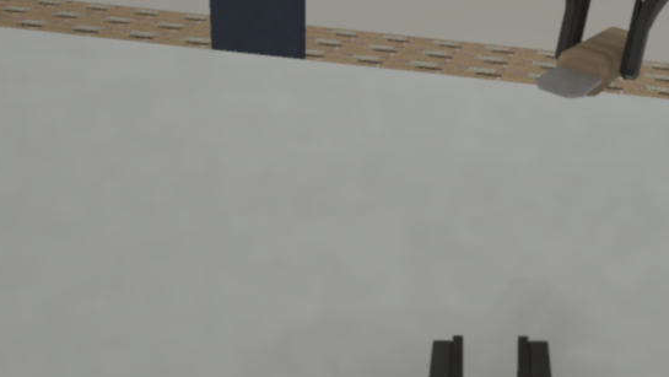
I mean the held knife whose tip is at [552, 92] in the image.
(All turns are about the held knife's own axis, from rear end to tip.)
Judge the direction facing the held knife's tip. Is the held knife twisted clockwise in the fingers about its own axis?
Yes
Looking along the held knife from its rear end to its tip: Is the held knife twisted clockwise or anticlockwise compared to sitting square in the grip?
Anticlockwise
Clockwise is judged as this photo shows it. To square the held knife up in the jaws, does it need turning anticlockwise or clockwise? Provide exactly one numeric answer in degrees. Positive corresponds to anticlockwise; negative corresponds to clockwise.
6
